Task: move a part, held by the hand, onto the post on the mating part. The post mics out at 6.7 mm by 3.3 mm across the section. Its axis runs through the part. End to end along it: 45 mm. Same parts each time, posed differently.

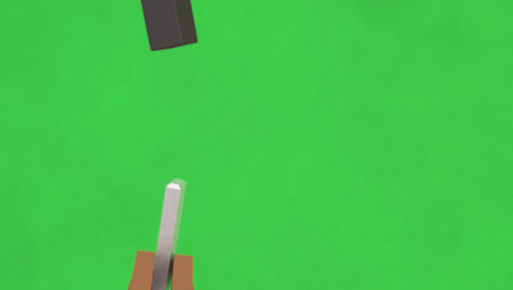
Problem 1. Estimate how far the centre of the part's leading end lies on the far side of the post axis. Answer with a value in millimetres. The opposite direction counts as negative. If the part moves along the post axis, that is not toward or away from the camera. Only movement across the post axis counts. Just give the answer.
-4.2

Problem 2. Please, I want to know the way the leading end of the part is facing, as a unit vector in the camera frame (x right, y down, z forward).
[0.20, 0.96, 0.19]

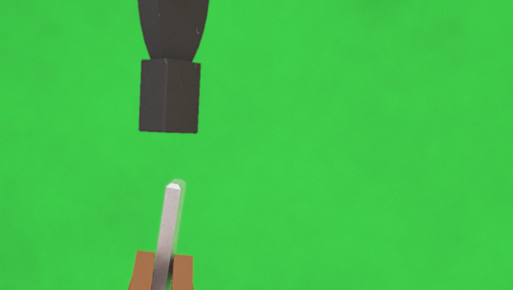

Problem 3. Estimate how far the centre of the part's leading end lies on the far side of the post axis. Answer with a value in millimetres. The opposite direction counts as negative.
-10.8

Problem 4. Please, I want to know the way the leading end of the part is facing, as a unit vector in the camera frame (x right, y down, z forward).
[-0.04, 0.99, 0.11]

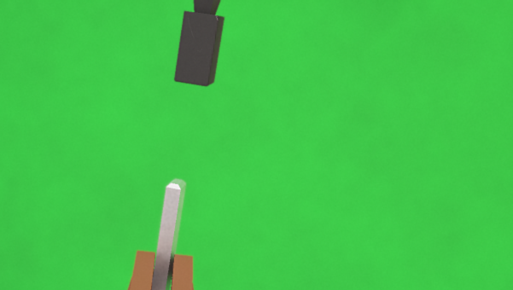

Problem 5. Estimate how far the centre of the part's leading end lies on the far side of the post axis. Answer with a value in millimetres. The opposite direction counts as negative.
-1.1

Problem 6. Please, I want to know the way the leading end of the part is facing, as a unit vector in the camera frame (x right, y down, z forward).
[-0.14, 0.95, 0.26]

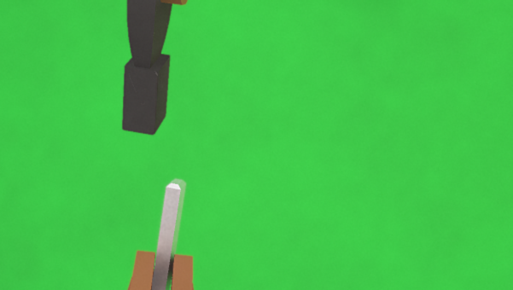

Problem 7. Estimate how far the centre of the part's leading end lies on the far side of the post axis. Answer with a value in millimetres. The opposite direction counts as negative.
-0.6

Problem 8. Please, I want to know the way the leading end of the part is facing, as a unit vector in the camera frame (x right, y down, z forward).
[-0.06, 0.85, 0.52]

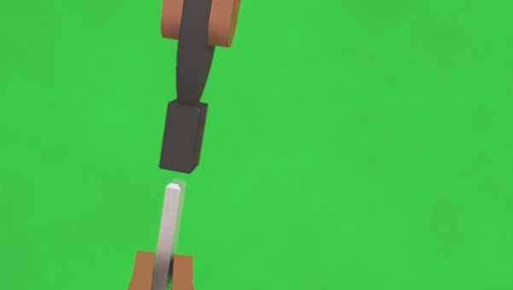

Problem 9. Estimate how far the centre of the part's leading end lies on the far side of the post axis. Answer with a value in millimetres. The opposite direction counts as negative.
0.0

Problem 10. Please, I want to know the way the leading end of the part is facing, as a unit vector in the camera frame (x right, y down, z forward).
[-0.14, 0.95, 0.27]

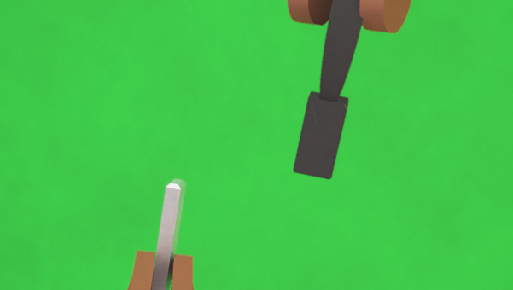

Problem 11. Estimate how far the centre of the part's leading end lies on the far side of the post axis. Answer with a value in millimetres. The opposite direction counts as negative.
-15.2

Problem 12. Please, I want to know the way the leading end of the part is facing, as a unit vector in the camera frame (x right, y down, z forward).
[-0.14, 0.94, 0.31]
